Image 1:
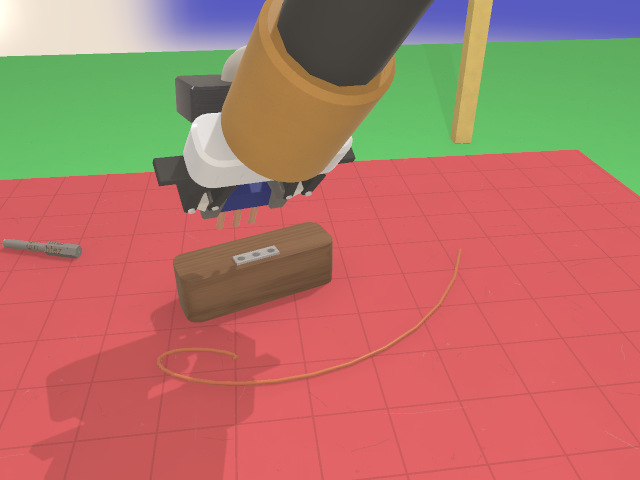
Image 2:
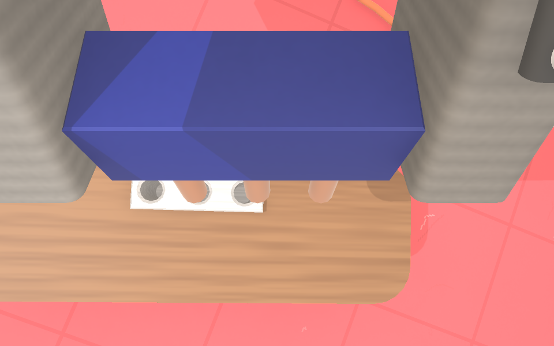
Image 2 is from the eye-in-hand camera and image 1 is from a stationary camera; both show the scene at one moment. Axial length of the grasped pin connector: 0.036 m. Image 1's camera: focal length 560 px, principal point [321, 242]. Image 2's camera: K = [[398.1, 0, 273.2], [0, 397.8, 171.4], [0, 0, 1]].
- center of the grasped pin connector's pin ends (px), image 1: [235, 224]
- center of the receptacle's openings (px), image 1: [256, 253]
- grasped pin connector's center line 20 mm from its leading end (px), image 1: [239, 204]
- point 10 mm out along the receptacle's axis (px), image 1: [255, 242]
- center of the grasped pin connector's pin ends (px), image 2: [257, 191]
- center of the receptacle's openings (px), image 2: [198, 191]
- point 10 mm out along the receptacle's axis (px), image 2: [194, 190]
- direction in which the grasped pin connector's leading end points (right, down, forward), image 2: [0.00, 0.39, 0.92]
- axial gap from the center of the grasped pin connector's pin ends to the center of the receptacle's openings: 28.8 mm
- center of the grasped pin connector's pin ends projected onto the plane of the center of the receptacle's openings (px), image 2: [251, 194]
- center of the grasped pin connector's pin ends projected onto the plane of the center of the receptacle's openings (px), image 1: [238, 258]
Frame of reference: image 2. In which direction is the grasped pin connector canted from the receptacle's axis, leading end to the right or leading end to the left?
right
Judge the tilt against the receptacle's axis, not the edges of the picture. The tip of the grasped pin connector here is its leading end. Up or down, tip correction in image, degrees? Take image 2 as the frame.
Up 18.6°
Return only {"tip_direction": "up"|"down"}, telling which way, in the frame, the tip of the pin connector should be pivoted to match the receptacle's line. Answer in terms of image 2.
{"tip_direction": "up"}
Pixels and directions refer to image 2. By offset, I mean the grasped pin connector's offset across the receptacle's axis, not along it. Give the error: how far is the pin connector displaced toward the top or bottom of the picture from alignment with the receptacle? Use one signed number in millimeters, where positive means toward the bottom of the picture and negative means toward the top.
+0.7 mm
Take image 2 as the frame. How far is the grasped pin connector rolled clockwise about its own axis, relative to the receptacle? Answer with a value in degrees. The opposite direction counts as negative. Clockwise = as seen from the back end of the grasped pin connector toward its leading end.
-0.9
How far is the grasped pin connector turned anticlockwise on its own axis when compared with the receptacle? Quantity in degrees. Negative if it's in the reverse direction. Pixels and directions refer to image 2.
0.9
